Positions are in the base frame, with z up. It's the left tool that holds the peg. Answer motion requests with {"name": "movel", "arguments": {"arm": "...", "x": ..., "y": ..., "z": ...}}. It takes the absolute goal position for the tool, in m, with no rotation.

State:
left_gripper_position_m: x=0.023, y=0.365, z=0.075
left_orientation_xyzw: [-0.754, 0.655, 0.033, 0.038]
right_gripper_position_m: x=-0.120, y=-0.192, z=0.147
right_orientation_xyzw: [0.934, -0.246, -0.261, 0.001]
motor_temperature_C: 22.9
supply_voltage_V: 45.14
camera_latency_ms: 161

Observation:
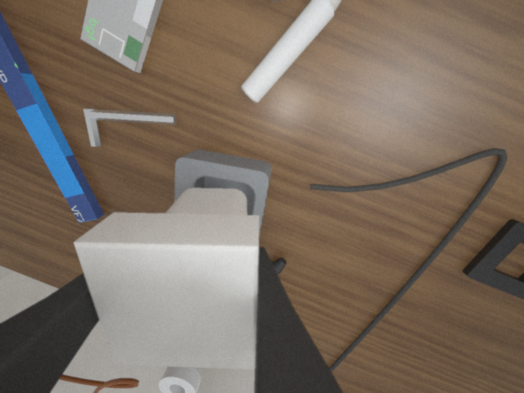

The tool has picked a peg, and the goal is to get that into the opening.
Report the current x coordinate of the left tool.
0.023

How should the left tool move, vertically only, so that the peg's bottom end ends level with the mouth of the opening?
{"name": "movel", "arguments": {"arm": "left", "x": 0.023, "y": 0.365, "z": 0.066}}

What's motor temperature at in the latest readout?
22.9 C
